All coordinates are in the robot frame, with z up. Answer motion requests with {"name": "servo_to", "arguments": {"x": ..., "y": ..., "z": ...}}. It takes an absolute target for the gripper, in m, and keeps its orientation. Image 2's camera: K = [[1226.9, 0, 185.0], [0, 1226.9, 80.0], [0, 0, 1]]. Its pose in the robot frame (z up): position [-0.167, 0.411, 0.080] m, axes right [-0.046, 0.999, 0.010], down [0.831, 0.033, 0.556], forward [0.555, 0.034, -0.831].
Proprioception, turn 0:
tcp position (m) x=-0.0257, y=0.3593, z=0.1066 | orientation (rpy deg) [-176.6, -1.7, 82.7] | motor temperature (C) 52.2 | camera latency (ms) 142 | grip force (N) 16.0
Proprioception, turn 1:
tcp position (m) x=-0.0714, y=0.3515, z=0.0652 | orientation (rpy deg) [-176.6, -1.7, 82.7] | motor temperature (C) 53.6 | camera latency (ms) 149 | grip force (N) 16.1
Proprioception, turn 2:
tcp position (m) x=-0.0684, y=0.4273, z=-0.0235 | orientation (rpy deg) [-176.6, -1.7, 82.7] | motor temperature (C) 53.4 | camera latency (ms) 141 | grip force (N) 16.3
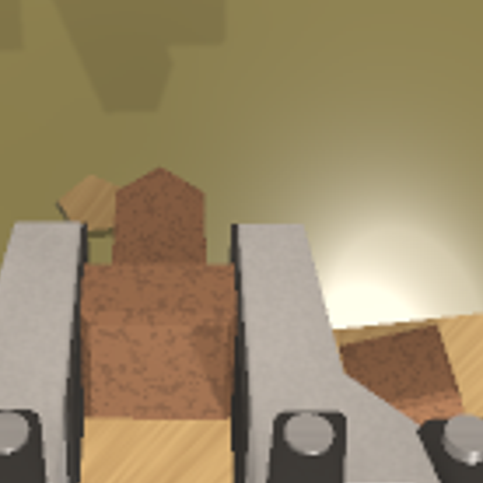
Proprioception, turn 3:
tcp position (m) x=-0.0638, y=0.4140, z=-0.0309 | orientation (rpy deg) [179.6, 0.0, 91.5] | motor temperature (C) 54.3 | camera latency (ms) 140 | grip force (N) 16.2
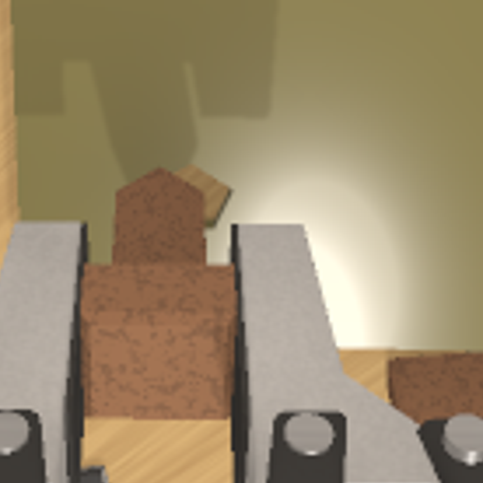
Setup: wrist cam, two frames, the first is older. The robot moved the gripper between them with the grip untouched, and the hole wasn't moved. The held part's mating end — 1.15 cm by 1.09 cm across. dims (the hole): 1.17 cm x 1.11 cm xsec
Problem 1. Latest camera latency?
140 ms

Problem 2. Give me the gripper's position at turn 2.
x=-0.0684, y=0.4273, z=-0.0235

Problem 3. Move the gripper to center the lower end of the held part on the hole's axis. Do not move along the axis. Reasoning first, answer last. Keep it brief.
Now at x=-0.0638, y=0.4140, z=-0.0309
Move by x=0.0028, y=0.0041, z=0.0000
x: -0.0638 + 0.0028 = -0.0610
y: 0.4140 + 0.0041 = 0.4181
z: -0.0309 + 0.0000 = -0.0309
So: {"name": "servo_to", "arguments": {"x": -0.0610, "y": 0.4181, "z": -0.0309}}
